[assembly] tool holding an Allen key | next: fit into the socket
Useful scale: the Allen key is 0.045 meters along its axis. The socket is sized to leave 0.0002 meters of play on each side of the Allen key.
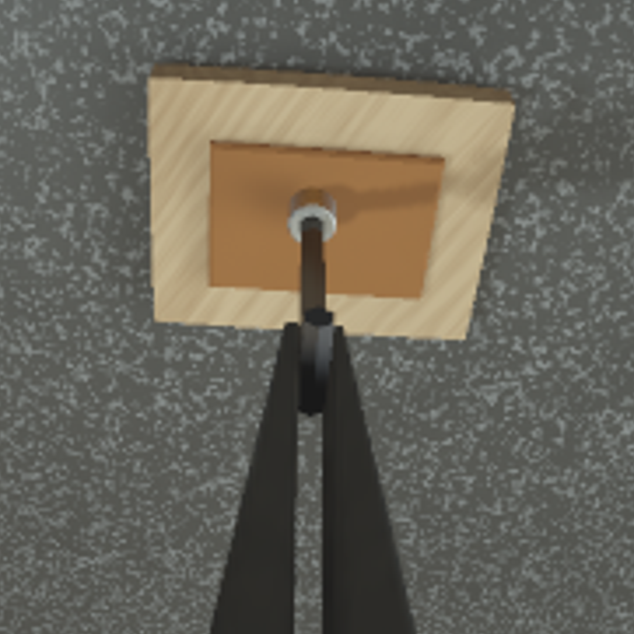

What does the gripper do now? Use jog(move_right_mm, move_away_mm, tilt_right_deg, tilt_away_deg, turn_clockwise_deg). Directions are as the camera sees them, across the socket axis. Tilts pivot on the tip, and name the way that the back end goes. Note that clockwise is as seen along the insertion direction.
jog(-0.1, 0.0, 0, 0, 0)
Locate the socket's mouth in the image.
[312, 226]
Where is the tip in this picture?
[312, 237]
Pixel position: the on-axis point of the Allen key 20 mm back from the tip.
[312, 302]
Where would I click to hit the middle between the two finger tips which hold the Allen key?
[311, 347]
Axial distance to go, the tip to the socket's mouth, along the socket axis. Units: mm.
4 mm
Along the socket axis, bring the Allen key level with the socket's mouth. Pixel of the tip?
[312, 226]
